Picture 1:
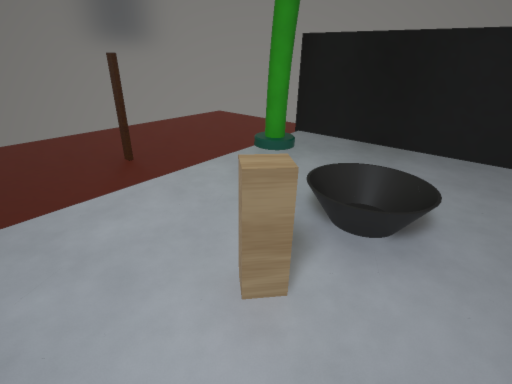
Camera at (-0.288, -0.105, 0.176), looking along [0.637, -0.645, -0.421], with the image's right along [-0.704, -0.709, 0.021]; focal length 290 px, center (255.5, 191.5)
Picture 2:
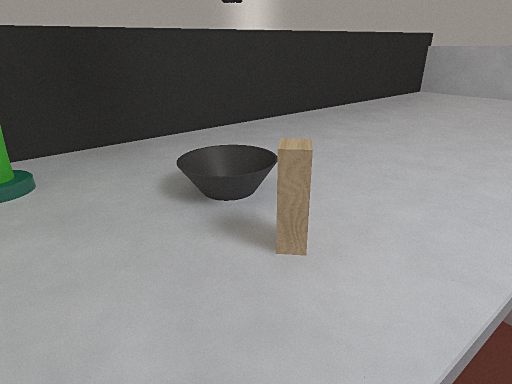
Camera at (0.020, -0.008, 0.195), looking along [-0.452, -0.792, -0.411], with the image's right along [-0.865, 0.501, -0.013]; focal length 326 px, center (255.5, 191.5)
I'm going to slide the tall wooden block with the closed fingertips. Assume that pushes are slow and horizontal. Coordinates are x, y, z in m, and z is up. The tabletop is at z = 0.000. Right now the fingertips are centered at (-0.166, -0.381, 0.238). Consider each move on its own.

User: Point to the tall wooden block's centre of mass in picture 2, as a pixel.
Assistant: (293, 197)

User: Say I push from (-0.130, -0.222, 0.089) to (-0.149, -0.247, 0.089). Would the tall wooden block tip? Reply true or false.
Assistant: true

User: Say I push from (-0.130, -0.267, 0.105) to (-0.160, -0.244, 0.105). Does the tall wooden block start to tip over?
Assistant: Yes
